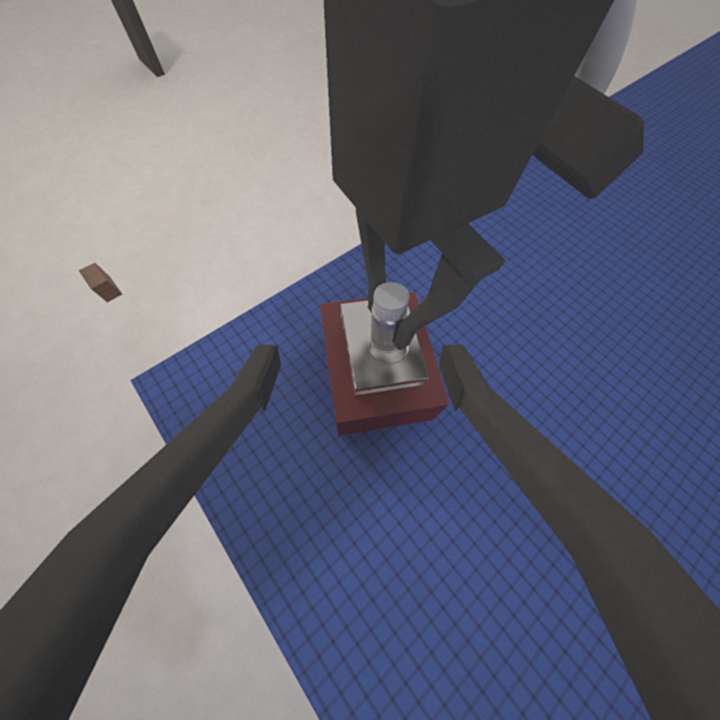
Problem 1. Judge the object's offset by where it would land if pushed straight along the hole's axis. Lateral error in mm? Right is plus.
-2.7 mm

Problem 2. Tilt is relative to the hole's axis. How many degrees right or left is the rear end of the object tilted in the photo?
3° left.

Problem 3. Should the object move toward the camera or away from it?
away

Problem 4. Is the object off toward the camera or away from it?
toward

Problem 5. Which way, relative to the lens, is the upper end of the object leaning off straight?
Away from the lens
